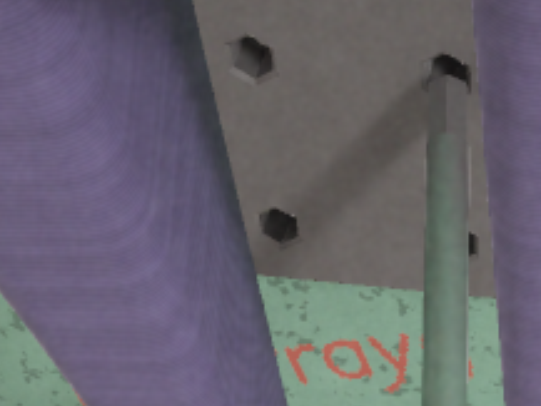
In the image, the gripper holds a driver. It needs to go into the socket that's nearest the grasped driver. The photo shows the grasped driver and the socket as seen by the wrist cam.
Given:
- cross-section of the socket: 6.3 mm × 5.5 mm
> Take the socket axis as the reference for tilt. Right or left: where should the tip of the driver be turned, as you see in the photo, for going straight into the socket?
right

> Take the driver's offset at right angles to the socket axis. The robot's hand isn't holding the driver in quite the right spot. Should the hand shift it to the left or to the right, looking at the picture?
It should shift it to the left.

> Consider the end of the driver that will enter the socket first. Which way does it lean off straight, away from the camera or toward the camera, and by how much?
Toward the camera, 9°

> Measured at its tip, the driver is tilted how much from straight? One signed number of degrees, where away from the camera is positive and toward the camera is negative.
-9°

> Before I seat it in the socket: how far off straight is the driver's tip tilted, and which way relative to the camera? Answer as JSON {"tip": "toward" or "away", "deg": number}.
{"tip": "toward", "deg": 9}
